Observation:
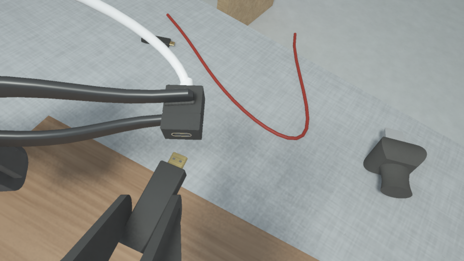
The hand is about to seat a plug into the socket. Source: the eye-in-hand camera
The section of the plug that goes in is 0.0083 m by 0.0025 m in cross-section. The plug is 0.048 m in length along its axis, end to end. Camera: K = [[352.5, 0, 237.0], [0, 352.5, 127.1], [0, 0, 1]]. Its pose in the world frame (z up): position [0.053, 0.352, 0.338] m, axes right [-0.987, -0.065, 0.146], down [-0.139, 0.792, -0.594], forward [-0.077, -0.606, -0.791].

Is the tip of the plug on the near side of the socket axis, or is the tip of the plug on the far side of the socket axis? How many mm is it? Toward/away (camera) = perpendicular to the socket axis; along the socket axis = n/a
15.0 mm to the far side
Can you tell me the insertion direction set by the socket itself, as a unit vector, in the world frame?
[0.06, -0.98, 0.20]
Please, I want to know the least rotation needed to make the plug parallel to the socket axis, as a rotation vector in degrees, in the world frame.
[2, 4, 21]
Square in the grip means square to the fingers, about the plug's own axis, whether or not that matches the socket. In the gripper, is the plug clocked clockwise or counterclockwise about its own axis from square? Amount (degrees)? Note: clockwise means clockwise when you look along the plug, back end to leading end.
Can't tell exactly from this view: probably between 20° clockwise and 9° counterclockwise. A closer look or another angle would help.
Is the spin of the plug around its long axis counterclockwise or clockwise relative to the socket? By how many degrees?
Hard to tell from this view: somewhere between 13° clockwise and 15° counterclockwise. A closer look or another angle would help.
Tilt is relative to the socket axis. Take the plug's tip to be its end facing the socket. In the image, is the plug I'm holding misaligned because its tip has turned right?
Yes
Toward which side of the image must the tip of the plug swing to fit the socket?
Left
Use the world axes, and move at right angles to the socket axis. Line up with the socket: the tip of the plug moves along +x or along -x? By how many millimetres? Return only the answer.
0.2 mm -x
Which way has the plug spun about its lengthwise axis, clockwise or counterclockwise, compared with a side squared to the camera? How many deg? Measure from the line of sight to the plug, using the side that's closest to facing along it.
Hard to tell from this view: somewhere between 12° counterclockwise and 40° counterclockwise. I'd look again from closer, or from another side.
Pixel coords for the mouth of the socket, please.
(181, 134)
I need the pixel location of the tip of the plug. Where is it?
(180, 155)
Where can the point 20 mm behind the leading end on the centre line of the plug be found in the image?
(161, 191)
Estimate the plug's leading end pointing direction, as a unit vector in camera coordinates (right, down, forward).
[0.39, -0.83, 0.41]
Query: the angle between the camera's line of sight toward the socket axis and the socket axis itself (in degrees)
67
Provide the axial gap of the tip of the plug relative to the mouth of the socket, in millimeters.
4.7
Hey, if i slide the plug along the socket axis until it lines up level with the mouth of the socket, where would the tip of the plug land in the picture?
(181, 146)
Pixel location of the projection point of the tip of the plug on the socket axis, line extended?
(180, 143)
